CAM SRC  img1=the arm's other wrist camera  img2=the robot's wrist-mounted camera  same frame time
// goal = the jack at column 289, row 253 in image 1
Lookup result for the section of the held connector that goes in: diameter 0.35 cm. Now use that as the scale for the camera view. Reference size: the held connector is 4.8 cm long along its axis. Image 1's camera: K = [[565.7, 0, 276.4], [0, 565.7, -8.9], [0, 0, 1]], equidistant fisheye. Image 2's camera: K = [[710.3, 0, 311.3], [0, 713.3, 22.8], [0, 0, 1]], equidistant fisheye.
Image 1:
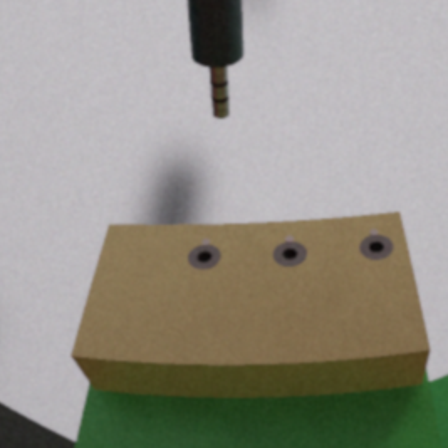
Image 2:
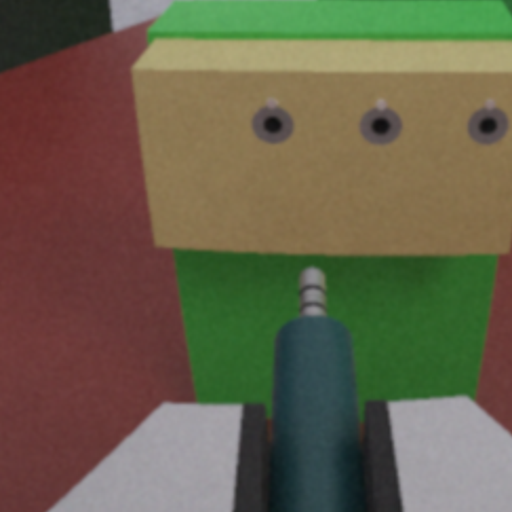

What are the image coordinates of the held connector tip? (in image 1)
[221, 115]
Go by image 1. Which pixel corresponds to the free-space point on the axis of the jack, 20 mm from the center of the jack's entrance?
[283, 198]
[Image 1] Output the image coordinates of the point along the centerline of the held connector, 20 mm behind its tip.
[215, 25]
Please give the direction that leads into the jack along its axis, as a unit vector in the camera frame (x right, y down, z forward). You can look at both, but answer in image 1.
[0.08, 0.91, 0.41]
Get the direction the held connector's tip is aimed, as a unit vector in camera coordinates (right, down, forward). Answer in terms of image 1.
[0.00, 0.91, 0.41]
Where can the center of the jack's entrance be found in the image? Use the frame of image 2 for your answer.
[380, 126]
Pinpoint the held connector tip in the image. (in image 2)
[311, 275]
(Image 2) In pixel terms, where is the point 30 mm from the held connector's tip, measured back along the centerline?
[315, 442]
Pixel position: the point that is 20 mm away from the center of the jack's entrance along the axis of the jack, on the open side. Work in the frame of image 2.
[383, 178]
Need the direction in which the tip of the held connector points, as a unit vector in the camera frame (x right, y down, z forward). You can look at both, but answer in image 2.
[-0.01, -0.31, 0.95]
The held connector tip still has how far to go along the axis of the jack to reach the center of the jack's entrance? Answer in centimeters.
4.50 cm
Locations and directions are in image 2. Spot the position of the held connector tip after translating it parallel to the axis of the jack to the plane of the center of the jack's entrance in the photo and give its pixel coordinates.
[327, 131]
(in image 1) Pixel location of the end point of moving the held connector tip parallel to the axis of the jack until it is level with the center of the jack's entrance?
[247, 259]
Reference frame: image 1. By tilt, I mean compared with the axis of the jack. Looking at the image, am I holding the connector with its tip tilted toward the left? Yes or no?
Yes
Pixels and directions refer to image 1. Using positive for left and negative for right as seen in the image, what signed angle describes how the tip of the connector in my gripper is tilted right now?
5°
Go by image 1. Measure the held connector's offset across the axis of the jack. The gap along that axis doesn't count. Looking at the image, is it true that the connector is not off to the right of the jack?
Yes
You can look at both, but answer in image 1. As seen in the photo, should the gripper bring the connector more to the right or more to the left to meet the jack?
It should bring it more to the right.
